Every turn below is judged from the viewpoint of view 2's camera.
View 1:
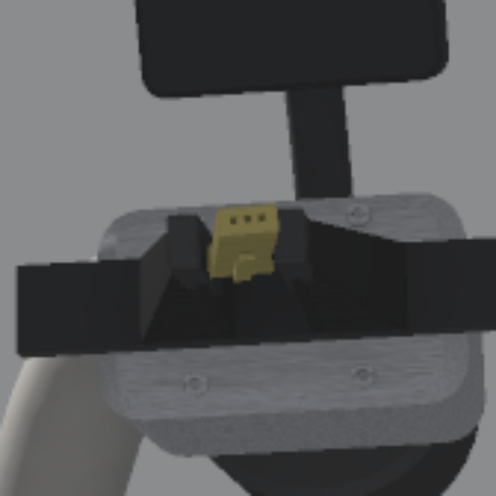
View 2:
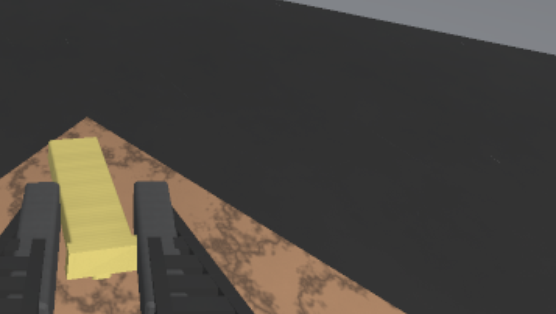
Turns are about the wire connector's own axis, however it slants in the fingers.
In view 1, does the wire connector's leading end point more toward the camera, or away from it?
Toward
